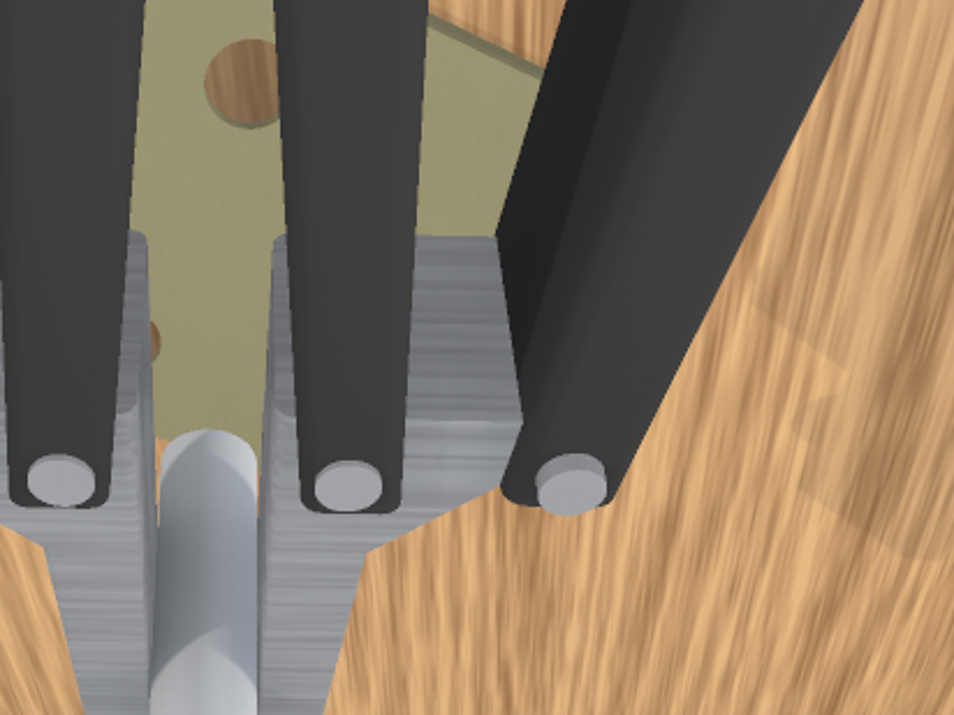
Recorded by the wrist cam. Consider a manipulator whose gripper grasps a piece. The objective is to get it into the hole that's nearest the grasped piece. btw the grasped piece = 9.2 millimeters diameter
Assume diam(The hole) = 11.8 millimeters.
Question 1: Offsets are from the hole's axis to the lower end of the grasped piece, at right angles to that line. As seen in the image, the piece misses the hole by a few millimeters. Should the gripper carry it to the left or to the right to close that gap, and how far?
To the right, 6.1 mm

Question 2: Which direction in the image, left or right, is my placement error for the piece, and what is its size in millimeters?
Left, 6.1 mm

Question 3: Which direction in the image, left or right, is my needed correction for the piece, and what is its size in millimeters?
Right, 6.1 mm

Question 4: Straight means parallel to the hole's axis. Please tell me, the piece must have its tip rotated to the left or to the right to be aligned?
To the left.

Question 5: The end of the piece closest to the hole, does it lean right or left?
It leans right.

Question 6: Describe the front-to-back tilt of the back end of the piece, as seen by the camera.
Leaning away from the camera

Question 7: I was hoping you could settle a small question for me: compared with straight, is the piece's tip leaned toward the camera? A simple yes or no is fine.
Yes

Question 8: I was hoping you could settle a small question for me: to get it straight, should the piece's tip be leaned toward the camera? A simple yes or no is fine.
No
